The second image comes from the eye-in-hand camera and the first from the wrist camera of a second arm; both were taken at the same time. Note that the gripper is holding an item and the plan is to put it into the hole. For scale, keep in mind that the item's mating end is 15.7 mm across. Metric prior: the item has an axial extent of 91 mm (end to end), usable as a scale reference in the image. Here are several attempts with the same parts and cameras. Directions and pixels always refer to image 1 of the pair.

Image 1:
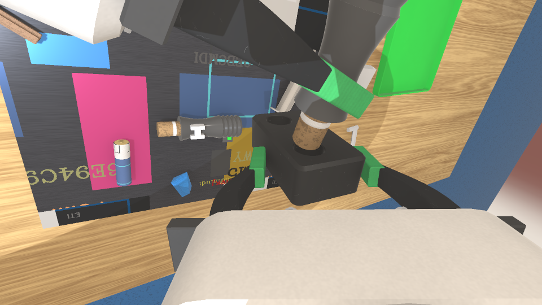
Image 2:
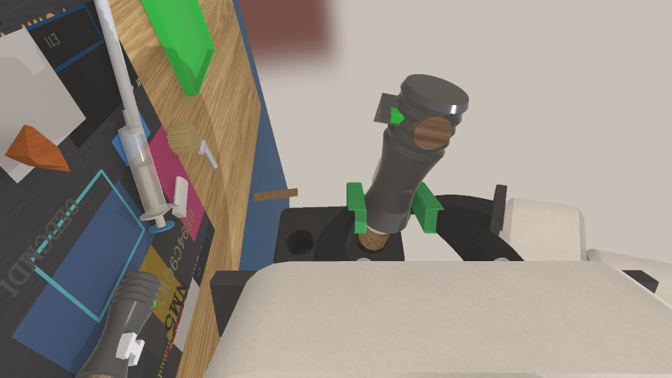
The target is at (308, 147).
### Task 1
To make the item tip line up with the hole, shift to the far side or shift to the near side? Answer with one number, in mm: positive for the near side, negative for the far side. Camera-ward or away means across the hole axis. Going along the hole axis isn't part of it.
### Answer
-1.4
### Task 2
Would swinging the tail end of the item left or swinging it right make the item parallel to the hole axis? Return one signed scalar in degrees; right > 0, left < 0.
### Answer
-13
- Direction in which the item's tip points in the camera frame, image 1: [-0.24, 0.73, 0.64]

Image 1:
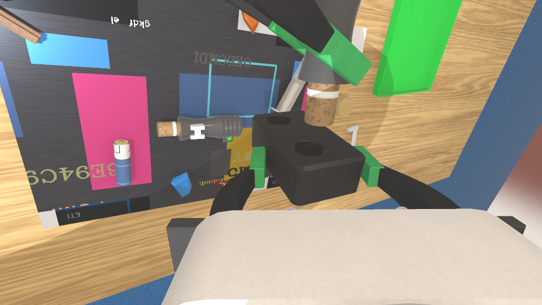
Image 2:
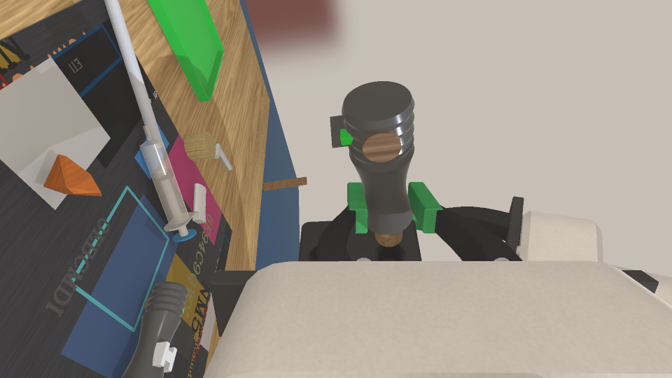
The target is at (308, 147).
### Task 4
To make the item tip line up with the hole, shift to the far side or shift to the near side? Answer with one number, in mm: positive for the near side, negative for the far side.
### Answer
3.3
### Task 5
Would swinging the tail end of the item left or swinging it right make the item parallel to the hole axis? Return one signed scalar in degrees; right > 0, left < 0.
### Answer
1
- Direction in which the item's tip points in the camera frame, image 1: [-0.05, 0.91, 0.42]

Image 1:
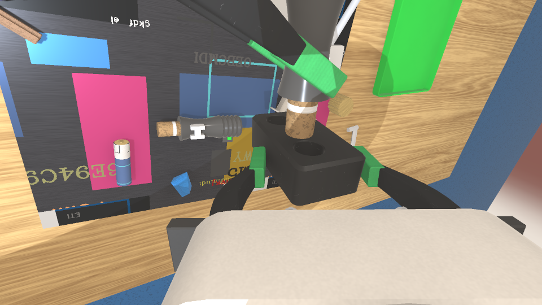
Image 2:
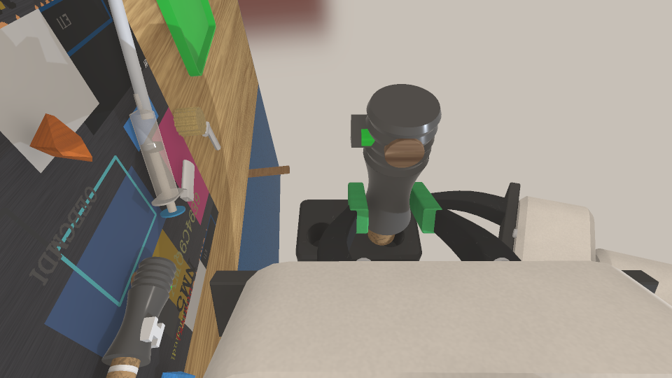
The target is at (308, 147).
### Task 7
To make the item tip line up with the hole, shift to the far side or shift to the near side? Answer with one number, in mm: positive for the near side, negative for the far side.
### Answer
3.2
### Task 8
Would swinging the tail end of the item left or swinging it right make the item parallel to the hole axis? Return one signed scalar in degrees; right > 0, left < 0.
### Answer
0
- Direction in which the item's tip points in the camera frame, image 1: [-0.05, 0.87, 0.49]

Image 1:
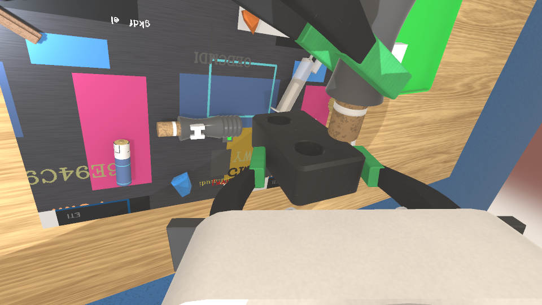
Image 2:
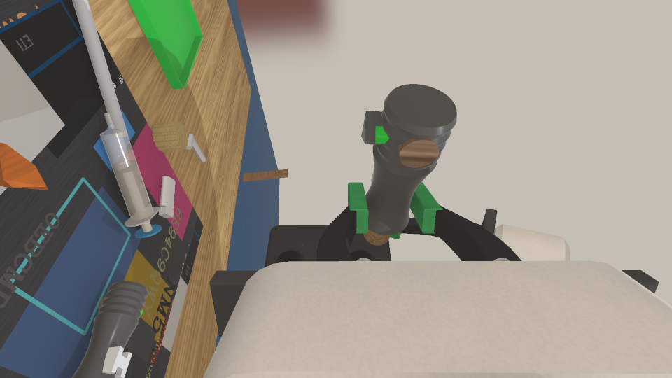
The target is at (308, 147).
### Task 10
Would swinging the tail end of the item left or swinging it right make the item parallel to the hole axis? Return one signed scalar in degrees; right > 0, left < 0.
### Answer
-3
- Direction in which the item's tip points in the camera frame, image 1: [-0.09, 0.82, 0.57]

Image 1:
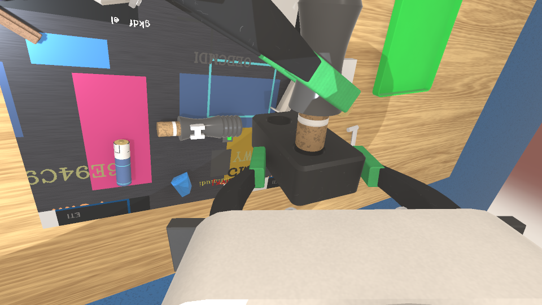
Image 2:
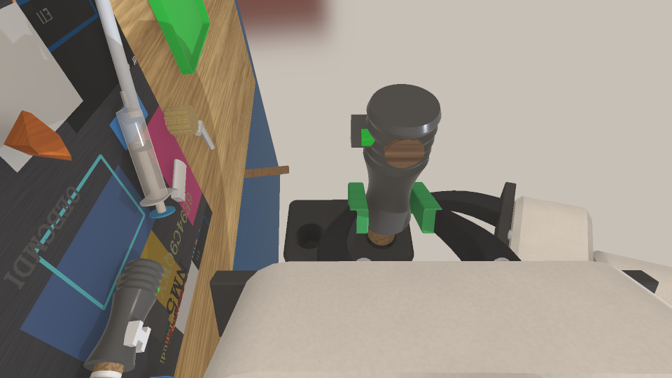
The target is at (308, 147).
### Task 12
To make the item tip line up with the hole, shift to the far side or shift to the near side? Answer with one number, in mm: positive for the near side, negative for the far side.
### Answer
0.0
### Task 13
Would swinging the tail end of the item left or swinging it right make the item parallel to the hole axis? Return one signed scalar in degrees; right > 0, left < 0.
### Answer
0
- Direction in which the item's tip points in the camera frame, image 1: [-0.05, 0.87, 0.49]
